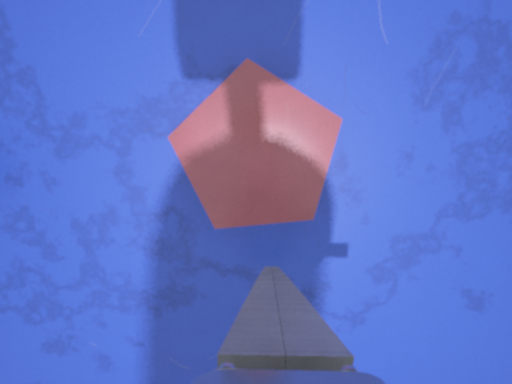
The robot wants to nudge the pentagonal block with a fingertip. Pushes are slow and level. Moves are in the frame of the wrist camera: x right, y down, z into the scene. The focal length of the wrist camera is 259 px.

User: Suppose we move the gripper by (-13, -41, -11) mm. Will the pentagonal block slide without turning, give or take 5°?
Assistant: No

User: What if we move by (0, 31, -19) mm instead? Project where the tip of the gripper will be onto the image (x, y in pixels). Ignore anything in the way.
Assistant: (273, 345)
